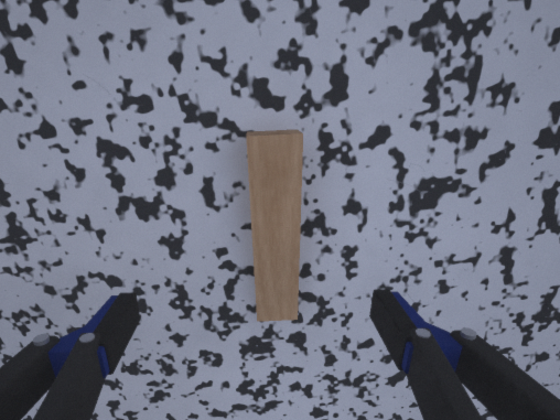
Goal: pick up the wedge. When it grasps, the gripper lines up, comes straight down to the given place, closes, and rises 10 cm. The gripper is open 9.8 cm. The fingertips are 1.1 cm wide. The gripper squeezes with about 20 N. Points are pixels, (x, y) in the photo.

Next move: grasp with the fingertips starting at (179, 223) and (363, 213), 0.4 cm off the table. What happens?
It's held firmly, and lifts cleanly.
